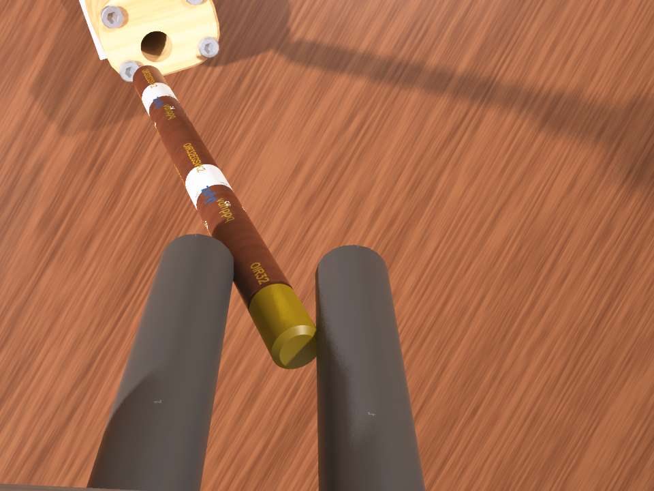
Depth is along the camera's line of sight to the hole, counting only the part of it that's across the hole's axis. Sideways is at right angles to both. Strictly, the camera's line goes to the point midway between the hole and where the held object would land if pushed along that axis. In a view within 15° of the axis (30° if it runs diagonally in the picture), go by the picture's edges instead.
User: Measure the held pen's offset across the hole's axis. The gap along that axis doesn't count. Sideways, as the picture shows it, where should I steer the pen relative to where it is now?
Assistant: Further right

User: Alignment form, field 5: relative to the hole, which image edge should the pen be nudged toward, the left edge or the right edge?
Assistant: Right edge

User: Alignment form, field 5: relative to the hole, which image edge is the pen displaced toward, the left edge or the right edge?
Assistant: Left edge

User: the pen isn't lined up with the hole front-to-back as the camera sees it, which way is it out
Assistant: forward, toward the camera
